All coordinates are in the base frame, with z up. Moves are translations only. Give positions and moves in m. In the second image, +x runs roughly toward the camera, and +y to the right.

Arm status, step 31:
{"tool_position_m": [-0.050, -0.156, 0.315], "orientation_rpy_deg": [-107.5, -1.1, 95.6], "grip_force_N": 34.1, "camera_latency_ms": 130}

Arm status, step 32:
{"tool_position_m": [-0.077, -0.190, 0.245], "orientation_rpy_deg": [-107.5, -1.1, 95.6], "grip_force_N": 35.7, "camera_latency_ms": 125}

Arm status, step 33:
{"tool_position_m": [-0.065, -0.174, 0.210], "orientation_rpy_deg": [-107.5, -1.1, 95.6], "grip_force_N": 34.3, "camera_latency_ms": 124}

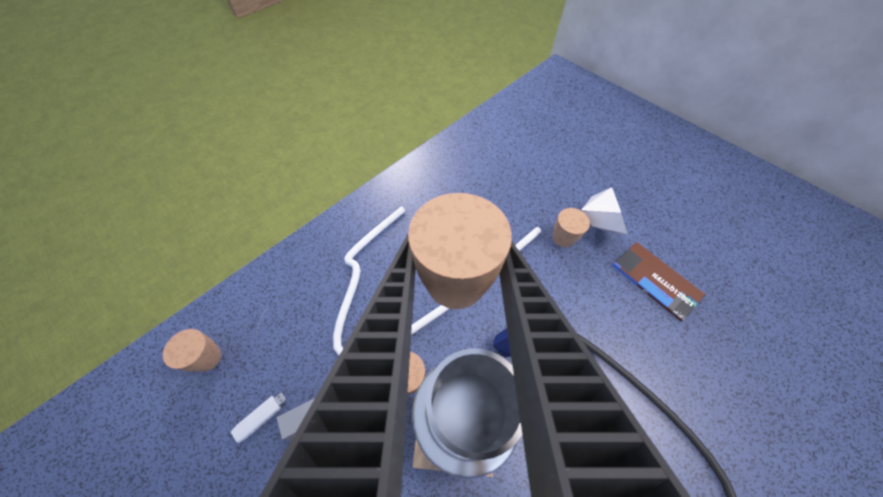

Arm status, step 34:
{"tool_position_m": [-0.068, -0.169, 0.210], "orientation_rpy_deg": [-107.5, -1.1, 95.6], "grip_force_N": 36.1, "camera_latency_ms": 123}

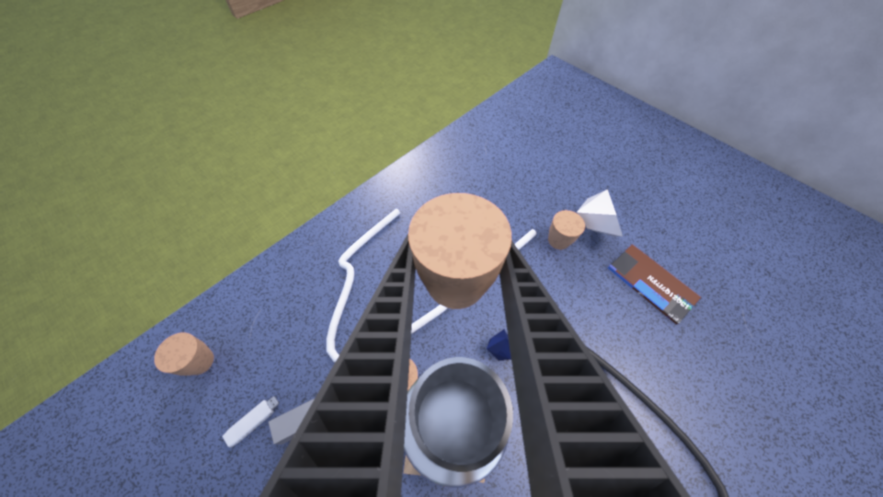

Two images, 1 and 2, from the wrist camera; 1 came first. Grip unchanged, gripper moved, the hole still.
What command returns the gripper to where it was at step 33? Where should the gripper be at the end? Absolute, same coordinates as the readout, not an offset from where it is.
[-0.065, -0.174, 0.210]
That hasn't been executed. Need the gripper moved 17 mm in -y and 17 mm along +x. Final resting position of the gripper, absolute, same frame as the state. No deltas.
[-0.051, -0.186, 0.210]
